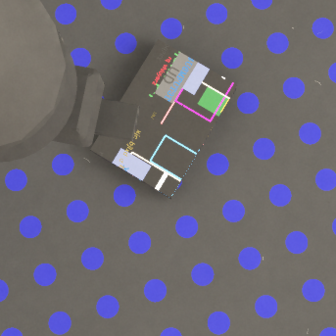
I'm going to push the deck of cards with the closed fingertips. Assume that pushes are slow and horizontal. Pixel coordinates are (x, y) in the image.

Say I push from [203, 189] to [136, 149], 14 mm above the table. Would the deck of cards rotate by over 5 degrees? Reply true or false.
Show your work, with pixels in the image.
In the image, it goes mostly left.
The center of mass is at [164, 119].
The push's line passes below the center of mass.
Pushing left, below the center of mass, turns it clockwise.
Answer: true
